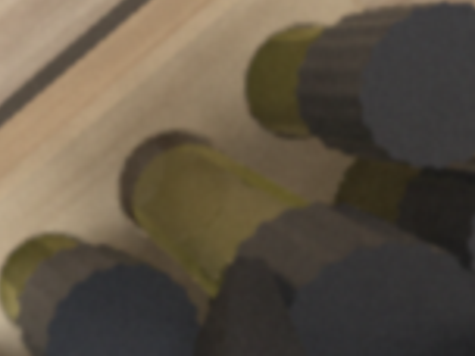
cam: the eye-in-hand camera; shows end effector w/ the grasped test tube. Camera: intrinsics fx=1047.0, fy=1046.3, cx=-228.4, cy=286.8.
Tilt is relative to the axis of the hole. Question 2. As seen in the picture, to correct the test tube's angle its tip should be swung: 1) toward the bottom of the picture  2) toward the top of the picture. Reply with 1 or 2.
1
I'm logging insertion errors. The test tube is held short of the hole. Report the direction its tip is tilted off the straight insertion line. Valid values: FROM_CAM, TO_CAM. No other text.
FROM_CAM
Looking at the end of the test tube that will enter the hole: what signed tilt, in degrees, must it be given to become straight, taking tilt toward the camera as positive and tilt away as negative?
2°
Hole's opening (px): [174, 185]
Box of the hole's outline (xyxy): [120, 132, 227, 238]
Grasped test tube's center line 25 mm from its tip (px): [252, 245]
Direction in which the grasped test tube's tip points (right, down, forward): [0.06, -0.32, 0.95]
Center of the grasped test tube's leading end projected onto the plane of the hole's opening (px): [174, 192]
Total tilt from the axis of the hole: 8 degrees
